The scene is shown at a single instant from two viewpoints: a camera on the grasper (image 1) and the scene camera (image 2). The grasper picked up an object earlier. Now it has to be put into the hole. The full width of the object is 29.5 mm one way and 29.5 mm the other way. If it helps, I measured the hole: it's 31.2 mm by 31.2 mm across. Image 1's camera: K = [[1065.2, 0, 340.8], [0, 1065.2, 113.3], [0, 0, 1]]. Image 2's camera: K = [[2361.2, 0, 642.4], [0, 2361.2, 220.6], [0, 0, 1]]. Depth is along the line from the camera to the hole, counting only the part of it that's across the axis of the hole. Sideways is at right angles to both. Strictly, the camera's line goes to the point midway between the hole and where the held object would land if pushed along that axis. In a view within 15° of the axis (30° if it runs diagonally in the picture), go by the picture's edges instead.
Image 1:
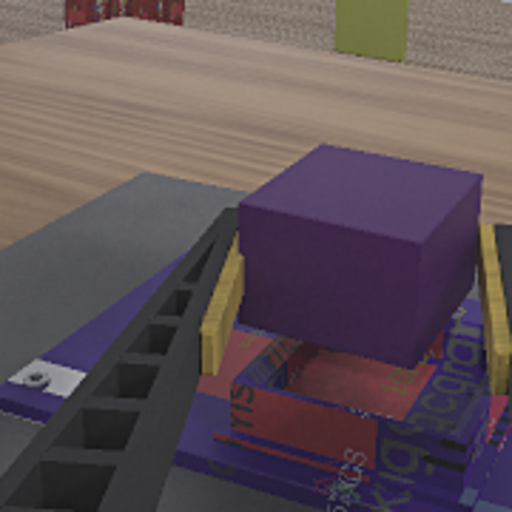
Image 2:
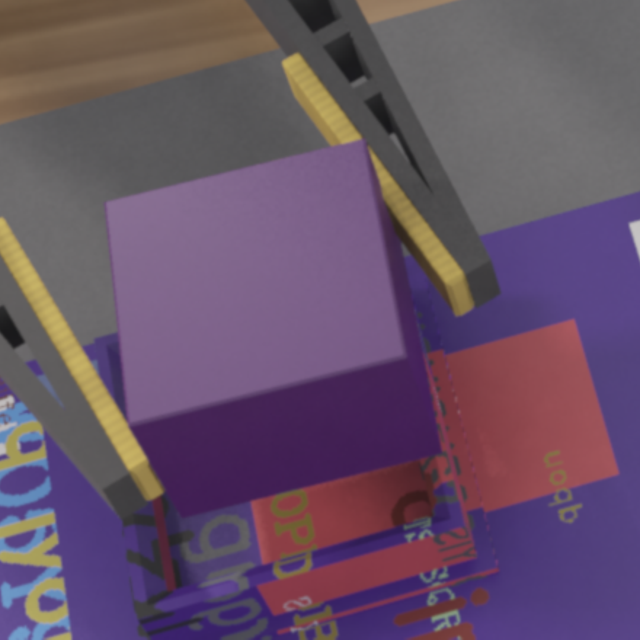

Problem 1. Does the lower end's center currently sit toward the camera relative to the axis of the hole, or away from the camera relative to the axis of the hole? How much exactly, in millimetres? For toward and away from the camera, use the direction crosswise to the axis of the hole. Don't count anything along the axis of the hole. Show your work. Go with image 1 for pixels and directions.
Image 1: lower end at [360, 305], hole at [386, 354]
Image 2: lower end at [295, 376], hole at [273, 429]
Let g be the gap along the axis, d the offset away from image 1's camera, and s the offset to the right in image 1
s ≈ -4.9 mm
In image 1 it looks 7.5 mm out along the axis: 0.87 g + 0.49 d + 0.01 s = 7.5
In image 2 it looks 4.2 mm out along the axis: 0.52 g - 0.85 d - 0.08 s = 4.2
Solving: g = 8.3 mm, d = 0.6 mm
So: 0.6 mm away

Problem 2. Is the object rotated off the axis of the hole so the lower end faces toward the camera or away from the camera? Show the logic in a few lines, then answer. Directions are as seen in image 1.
If it were straight, the object would be seen about 63° from end-on
It's seen about 61° from end-on
Its upper end leans 63 - 61 = 2° toward the camera, so its lower end points away from the camera
So: away

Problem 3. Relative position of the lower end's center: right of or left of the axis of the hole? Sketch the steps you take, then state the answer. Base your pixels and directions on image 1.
Lower end at [360, 305], hole at [386, 354]
Gap along the axis ≈ 8.3 mm
Pushed straight in, it lands at [357, 350]
Its miss has a component of 29.4 px left
Scale that way ≈ 6.03 px/mm
Offset = 29.4 / 6.03 = 4.9 mm
So: left

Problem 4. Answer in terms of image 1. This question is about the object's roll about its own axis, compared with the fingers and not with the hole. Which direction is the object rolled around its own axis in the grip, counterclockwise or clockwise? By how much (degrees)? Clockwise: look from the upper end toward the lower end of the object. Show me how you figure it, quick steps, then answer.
Across its lower end, its midline runs from [280, 285] to [445, 326]
Square in the fingers, that would run from [271, 299] to [450, 311]
So it's rolled about 20° clockwise
So: 20 degrees clockwise

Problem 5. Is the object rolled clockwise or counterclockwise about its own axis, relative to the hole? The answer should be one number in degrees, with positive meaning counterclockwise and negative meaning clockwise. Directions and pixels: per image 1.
-2
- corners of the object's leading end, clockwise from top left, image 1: [237, 324], [317, 251], [473, 287], [413, 371]
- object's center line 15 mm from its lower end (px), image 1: [364, 221]
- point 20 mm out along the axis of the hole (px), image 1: [394, 243]
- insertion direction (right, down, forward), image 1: [-0.05, 0.96, 0.28]
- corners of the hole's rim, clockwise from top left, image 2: [124, 354], [376, 284], [430, 508], [162, 584]
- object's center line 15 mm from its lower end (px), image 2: [263, 306]
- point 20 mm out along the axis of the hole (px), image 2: [230, 345]
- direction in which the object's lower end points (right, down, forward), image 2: [0.11, 0.56, 0.82]
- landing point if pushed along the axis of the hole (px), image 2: [311, 410]
